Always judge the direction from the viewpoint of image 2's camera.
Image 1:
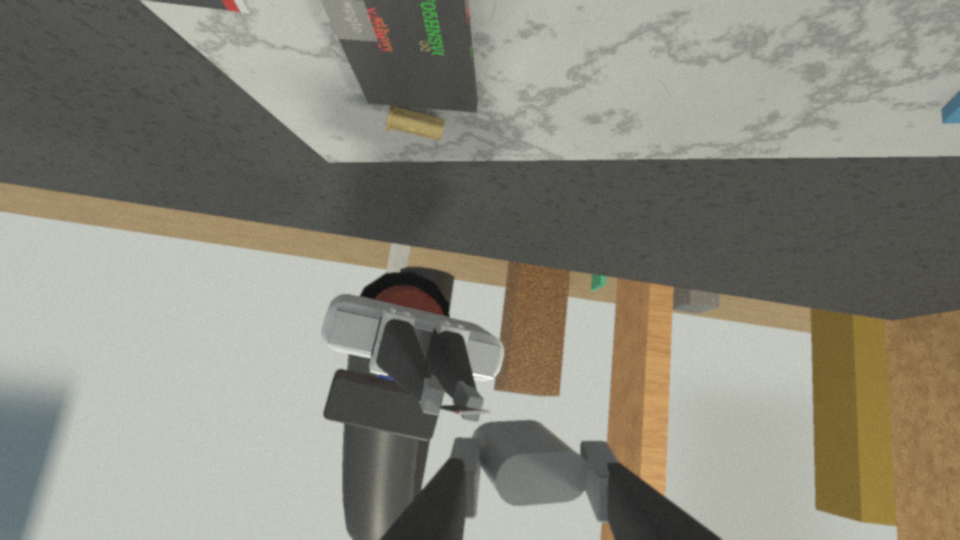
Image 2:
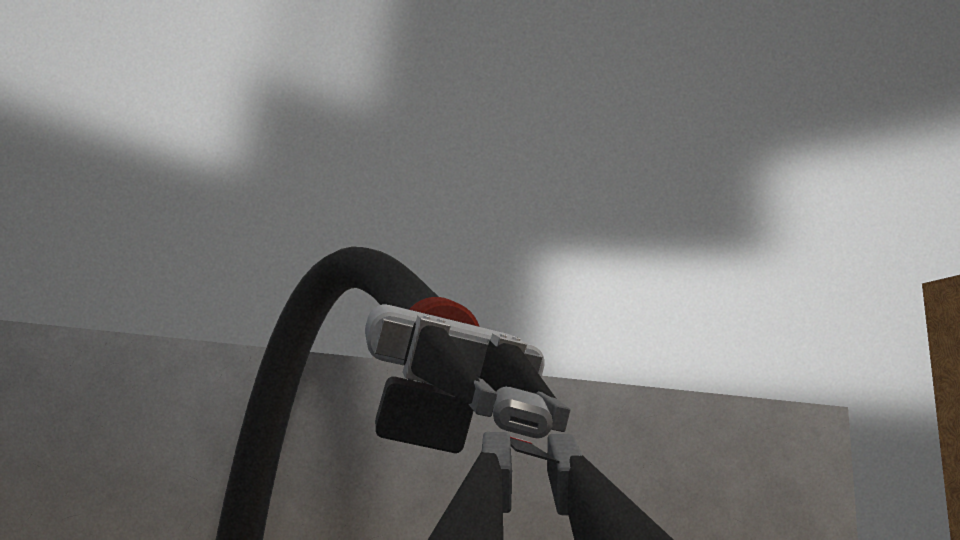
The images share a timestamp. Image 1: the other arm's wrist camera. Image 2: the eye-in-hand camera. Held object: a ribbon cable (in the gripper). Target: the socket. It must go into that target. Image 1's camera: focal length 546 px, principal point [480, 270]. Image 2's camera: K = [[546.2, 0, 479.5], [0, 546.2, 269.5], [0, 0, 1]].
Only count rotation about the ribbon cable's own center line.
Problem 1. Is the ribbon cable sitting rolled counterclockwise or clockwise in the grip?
Clockwise
